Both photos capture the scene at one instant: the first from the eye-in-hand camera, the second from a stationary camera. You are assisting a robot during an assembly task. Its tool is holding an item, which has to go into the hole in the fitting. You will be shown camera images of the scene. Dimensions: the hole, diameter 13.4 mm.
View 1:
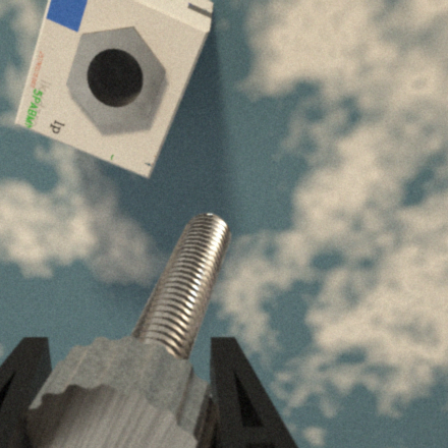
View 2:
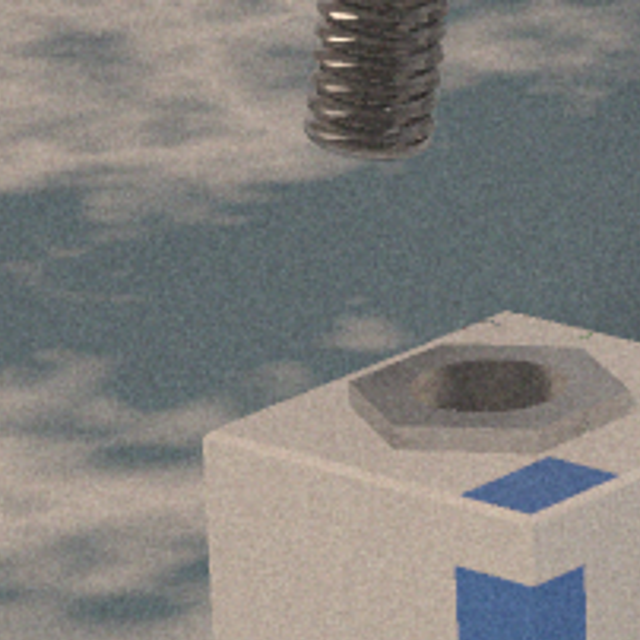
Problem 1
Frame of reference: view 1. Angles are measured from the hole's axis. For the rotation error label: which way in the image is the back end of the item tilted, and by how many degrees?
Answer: Left, 9°
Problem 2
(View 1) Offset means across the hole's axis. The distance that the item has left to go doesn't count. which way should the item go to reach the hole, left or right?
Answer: left
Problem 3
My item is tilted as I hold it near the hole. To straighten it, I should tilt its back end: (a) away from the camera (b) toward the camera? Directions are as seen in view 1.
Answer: b
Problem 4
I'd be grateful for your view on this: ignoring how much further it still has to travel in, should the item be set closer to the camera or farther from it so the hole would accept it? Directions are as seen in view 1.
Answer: closer
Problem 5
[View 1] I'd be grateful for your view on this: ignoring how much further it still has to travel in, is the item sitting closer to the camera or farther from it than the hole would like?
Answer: farther
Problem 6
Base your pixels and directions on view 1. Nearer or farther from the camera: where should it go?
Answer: nearer
